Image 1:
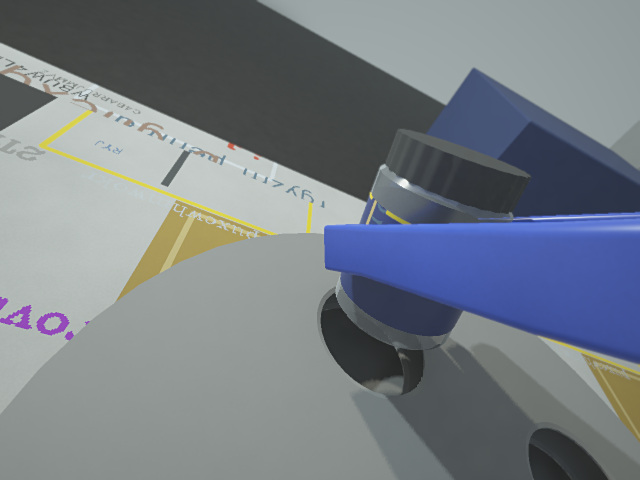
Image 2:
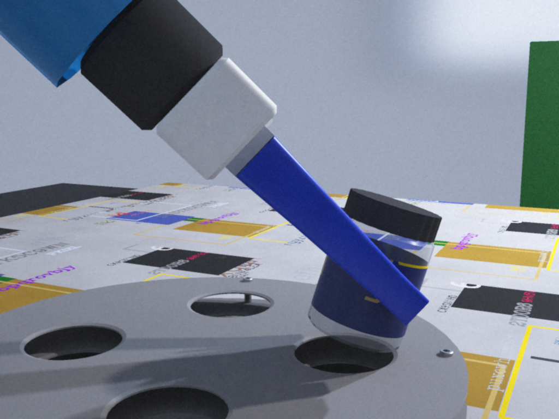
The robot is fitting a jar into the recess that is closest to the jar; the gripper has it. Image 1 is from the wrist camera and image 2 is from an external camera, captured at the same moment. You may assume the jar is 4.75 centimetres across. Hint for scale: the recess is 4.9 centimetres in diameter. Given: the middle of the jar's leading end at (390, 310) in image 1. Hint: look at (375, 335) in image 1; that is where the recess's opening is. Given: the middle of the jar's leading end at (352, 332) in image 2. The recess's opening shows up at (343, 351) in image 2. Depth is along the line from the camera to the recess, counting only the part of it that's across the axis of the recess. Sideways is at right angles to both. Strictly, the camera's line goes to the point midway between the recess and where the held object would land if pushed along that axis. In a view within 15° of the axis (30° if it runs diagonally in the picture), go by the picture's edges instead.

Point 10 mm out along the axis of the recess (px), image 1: (388, 321)
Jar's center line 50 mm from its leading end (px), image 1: (441, 197)
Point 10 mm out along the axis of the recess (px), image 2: (343, 332)
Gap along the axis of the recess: 10.9 mm
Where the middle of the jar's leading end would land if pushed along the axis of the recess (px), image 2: (352, 353)
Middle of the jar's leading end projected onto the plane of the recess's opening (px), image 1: (376, 325)
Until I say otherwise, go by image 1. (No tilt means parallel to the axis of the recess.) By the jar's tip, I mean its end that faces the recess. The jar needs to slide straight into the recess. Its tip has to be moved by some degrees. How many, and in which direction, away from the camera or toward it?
6.3 degrees, away from the camera.
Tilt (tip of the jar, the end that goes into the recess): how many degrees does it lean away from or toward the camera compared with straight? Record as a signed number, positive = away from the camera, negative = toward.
-6.3°
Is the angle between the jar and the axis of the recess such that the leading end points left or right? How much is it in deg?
Right, 15.9°
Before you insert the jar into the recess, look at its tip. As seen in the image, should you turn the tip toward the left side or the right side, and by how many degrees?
The left side, 15.9 degrees
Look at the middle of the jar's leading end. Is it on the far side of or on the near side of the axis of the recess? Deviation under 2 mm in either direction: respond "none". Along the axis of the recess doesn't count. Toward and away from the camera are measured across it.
Far side
